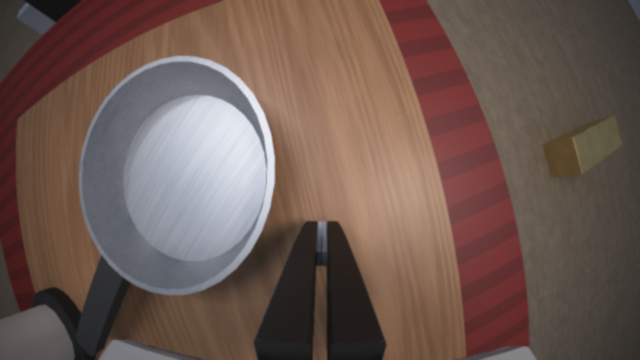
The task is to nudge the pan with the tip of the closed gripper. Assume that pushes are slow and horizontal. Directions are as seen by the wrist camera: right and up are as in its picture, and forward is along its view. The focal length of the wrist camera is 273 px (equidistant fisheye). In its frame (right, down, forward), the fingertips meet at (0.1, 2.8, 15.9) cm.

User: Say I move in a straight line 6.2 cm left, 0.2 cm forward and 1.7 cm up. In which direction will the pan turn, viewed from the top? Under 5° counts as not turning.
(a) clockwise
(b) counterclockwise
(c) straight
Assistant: c

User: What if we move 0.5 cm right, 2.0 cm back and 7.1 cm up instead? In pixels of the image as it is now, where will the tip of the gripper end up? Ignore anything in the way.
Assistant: (331, 98)
